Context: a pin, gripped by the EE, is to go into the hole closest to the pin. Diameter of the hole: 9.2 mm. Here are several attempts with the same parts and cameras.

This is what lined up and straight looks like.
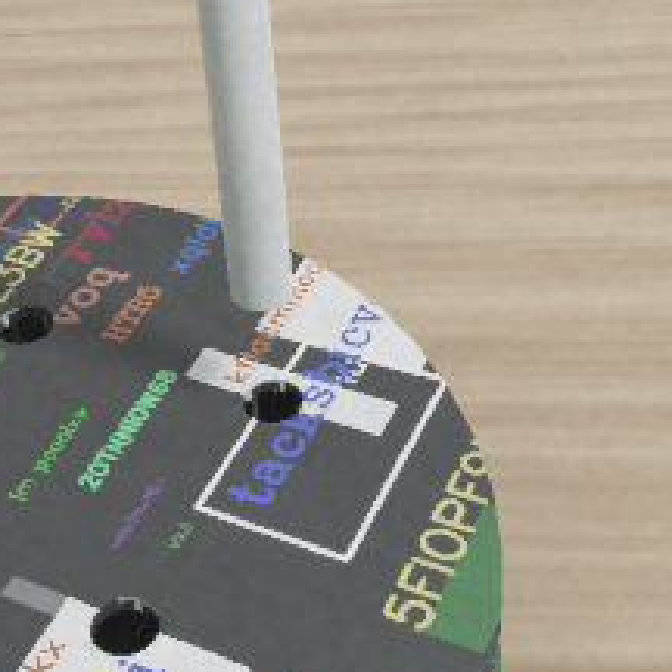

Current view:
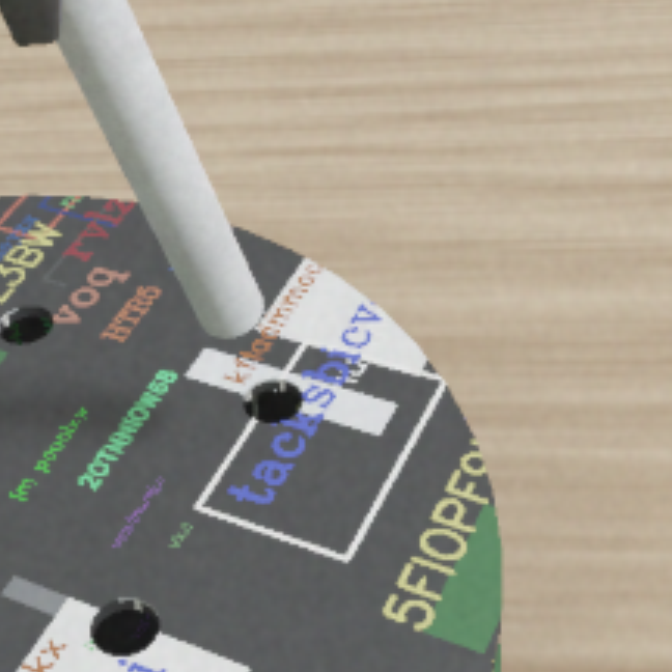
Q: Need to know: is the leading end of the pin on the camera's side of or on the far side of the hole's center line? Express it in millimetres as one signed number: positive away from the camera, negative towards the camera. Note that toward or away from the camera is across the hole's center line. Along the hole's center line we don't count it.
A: -11.2
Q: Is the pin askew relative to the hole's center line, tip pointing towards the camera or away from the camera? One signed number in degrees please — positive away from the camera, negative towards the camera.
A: 11.3
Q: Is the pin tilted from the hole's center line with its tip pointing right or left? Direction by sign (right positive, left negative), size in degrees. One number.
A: 11.7
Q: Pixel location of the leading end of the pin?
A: (231, 310)
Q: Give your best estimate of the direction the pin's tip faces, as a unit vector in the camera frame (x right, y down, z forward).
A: [0.31, 0.63, 0.72]

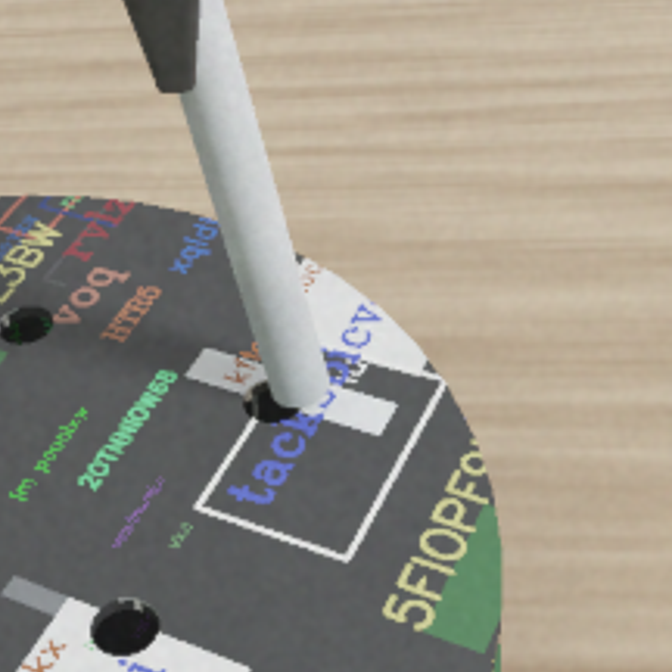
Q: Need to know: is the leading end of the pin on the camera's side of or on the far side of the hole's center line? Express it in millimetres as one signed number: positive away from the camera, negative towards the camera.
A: 0.8
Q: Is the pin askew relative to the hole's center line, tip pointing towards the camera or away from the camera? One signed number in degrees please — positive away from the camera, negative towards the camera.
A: 0.1
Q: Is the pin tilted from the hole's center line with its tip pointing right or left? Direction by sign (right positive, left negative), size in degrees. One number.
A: 8.3
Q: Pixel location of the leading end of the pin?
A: (300, 386)
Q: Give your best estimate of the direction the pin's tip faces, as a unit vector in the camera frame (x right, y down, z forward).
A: [0.26, 0.77, 0.58]

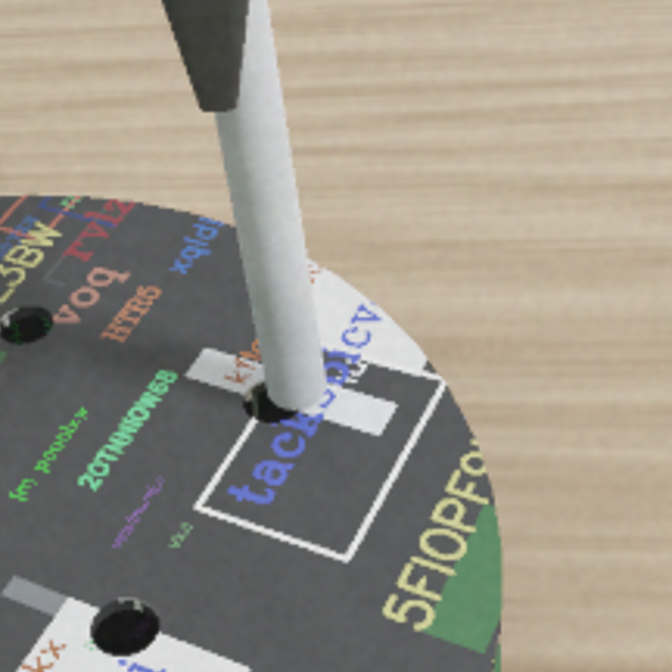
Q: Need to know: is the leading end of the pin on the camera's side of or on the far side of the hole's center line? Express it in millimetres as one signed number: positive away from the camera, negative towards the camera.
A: 0.1
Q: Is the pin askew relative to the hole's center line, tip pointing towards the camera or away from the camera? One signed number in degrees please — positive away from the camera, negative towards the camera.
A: 4.8
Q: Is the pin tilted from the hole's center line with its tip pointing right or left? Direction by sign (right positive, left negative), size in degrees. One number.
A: 3.2
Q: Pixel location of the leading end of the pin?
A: (296, 386)
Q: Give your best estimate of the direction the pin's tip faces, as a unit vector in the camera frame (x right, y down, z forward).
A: [0.17, 0.74, 0.65]

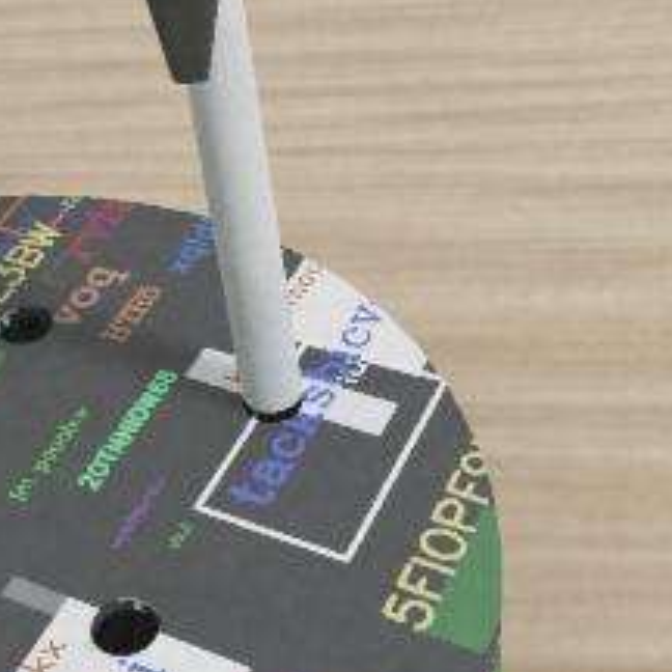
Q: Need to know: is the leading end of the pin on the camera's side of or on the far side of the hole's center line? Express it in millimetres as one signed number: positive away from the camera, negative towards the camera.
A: -0.2
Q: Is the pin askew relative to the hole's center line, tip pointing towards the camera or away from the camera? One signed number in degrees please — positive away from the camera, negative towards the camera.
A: -0.6
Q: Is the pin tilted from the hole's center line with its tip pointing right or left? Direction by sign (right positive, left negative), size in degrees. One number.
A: 2.7
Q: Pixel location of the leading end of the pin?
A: (272, 390)
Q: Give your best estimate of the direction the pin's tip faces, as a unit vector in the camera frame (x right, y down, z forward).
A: [0.16, 0.80, 0.58]

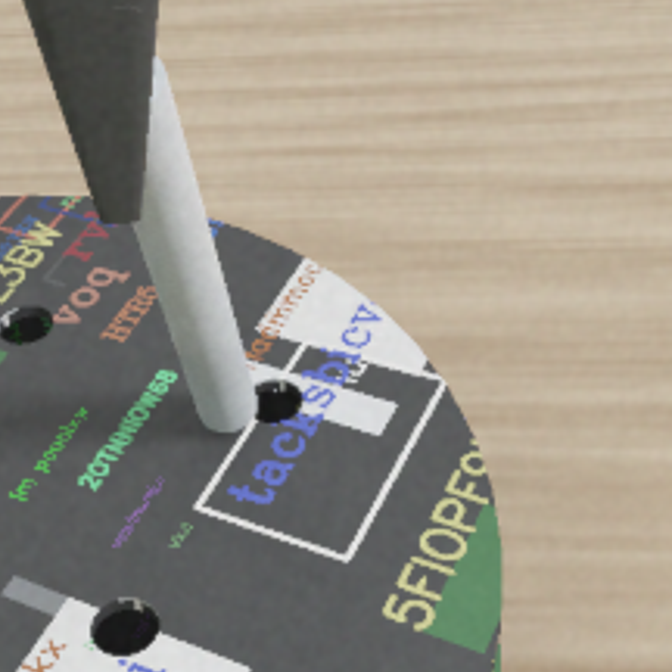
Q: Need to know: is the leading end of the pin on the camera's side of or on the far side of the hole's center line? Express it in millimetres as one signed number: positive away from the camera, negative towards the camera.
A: -3.3
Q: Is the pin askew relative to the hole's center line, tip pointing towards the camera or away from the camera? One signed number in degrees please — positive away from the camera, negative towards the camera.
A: 16.7
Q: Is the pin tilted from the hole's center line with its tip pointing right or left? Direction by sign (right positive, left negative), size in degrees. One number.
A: 4.5
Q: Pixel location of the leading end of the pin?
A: (227, 405)
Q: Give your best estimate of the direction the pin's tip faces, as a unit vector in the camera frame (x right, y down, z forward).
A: [0.18, 0.58, 0.79]

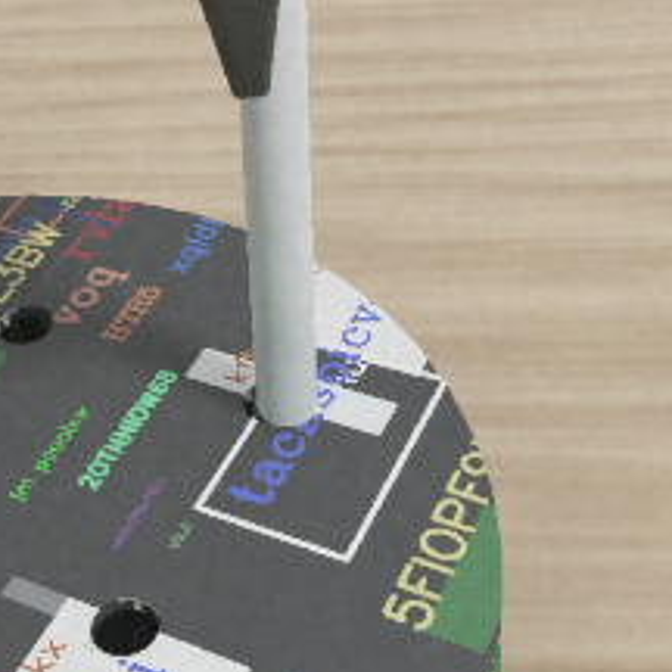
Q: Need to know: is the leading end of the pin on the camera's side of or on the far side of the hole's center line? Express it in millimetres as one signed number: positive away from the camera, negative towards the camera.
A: -1.5
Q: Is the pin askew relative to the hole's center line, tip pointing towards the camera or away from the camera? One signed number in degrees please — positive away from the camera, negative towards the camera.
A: 0.2
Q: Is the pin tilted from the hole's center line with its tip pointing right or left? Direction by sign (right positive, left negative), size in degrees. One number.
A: -2.1
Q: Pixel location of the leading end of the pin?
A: (287, 405)
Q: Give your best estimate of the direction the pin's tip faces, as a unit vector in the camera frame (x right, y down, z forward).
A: [0.08, 0.80, 0.60]

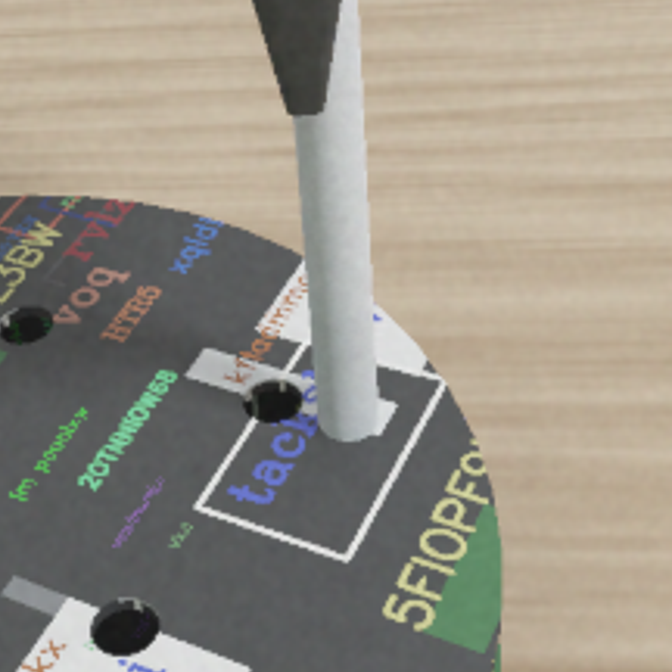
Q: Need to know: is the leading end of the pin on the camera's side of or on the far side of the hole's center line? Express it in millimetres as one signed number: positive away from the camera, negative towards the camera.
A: -5.0
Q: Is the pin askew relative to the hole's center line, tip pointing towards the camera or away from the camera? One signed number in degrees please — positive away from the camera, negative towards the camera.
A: 0.8
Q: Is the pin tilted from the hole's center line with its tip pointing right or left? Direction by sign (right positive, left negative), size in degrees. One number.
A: 0.1
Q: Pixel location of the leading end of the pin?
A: (348, 418)
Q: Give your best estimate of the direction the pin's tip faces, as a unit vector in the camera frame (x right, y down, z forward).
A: [0.12, 0.79, 0.60]
